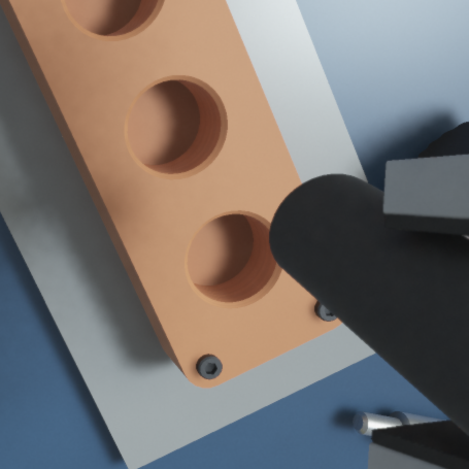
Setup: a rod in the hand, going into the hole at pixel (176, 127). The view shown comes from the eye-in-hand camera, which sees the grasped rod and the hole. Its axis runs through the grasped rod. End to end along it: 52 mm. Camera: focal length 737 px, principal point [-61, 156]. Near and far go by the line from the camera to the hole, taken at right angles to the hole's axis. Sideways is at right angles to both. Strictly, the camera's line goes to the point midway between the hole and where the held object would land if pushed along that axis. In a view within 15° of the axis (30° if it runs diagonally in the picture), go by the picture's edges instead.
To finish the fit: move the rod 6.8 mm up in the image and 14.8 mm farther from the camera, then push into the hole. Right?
No. That move goes the wrong way. Swing the rod's tail end 8° up in the image and 3° closer to the camera, pivoting on its tip. Move the rod 6.8 mm up in the image and 14.8 mm closer to the camera. Then push it straight in.
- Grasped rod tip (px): [326, 228]
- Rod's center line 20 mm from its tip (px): [407, 286]
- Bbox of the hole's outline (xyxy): [129, 80, 223, 174]
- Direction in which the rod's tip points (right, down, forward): [-0.06, -0.30, 0.95]
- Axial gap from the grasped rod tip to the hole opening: 38.0 mm
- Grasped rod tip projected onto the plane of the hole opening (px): [224, 182]
